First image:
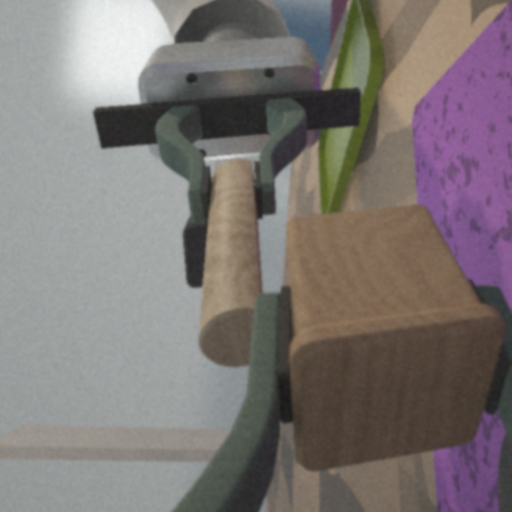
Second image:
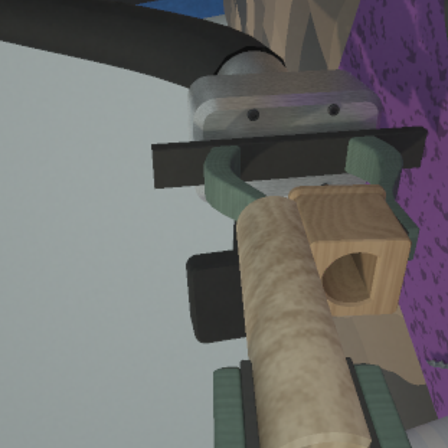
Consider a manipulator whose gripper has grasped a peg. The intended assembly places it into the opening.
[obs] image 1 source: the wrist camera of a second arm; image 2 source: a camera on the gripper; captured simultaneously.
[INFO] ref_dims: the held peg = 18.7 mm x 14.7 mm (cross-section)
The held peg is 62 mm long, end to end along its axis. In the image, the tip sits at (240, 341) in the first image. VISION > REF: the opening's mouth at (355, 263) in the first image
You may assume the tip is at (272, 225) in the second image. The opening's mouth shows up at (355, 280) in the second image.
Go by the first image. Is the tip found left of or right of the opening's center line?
Left
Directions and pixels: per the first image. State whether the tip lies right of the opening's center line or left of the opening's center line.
Left
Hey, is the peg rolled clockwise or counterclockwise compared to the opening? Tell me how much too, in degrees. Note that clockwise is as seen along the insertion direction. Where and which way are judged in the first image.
Clockwise, 3°
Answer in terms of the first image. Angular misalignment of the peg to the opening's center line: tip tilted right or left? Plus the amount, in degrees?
Right, 1°
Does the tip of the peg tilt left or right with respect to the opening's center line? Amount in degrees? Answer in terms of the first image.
Right, 1°
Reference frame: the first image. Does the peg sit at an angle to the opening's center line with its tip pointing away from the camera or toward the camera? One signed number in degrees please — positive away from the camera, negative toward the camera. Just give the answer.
-2
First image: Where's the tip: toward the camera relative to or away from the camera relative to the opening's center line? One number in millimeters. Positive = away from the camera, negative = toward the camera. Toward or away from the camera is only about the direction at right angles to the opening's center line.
19.7
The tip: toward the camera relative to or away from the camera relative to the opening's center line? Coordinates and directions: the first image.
Away
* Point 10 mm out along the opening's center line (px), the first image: (345, 228)
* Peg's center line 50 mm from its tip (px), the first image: (239, 200)
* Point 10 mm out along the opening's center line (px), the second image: (367, 307)
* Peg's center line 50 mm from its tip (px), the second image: (310, 403)
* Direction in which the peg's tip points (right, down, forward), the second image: [-0.03, -0.41, 0.91]
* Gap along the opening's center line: 1.5 mm
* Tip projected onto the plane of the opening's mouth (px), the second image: (271, 221)
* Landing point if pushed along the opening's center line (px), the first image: (240, 347)
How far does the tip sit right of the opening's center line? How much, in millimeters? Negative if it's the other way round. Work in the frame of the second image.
-16.7
